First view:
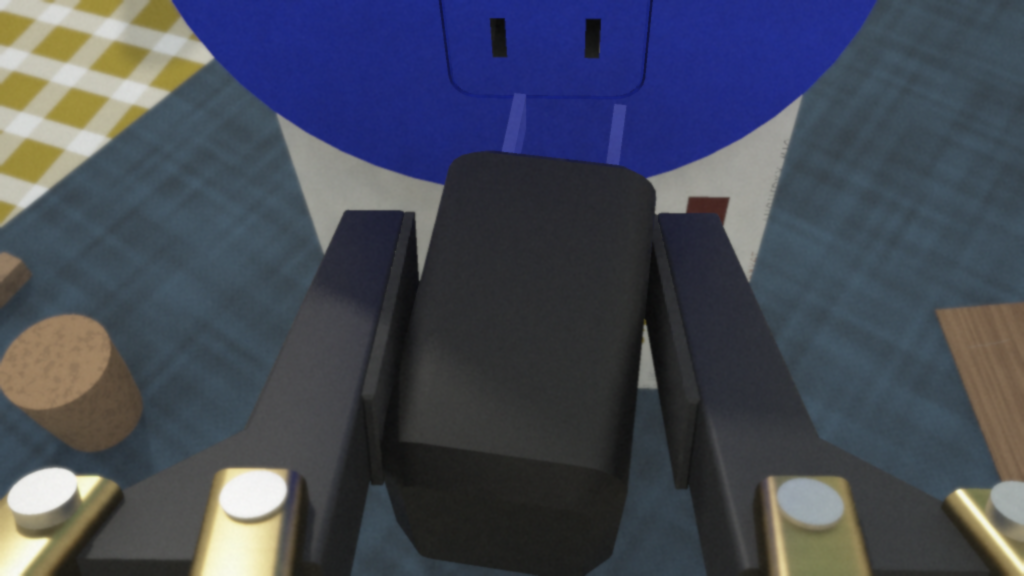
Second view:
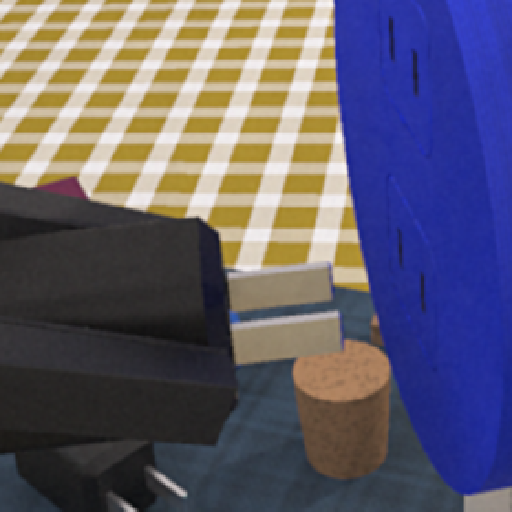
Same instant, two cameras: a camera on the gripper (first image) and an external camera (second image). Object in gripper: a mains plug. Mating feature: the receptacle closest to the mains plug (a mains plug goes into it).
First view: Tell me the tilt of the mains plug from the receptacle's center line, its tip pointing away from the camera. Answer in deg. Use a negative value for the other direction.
-1.0

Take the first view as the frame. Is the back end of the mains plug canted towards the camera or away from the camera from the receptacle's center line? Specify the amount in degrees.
away, 1.0 degrees

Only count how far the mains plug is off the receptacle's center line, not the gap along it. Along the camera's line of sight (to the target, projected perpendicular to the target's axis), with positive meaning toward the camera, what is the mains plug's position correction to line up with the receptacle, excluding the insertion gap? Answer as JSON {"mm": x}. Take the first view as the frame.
{"mm": 2}

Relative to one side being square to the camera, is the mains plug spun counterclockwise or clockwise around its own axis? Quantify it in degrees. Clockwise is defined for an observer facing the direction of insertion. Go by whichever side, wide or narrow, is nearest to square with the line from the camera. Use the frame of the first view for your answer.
counterclockwise, 4.4 degrees

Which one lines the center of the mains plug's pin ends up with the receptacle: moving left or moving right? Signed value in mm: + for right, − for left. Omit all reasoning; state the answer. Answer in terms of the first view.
-4

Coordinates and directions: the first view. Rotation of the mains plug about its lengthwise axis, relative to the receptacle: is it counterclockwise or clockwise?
clockwise

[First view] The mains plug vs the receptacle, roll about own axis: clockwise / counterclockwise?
clockwise

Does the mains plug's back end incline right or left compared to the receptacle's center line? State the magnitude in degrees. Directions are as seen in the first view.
left, 5.8 degrees

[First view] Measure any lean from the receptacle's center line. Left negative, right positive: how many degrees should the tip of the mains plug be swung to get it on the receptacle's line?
-5.8°
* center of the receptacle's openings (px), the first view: (545, 38)
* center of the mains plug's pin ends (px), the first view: (569, 114)
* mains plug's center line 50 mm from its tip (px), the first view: (507, 475)
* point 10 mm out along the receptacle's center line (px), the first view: (542, 90)
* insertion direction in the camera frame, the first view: [0.06, -0.82, 0.56]
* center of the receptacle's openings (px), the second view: (411, 269)
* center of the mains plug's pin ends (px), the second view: (337, 305)
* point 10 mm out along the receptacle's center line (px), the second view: (347, 280)
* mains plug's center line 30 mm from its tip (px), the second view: (138, 328)
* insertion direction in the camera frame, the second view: [0.98, -0.14, 0.14]
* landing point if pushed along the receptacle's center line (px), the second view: (417, 291)
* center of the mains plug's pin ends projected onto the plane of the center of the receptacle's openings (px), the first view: (571, 48)

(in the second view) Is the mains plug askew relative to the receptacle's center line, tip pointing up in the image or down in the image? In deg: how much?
down, 2.7 degrees

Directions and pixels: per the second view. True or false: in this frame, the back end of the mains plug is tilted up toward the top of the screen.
True
